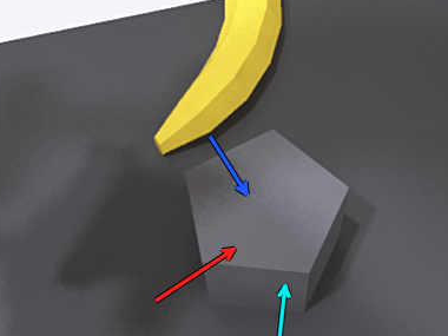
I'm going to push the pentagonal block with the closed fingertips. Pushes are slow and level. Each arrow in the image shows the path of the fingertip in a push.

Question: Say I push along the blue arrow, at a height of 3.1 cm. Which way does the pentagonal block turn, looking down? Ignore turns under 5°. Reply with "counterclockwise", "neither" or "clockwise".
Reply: neither
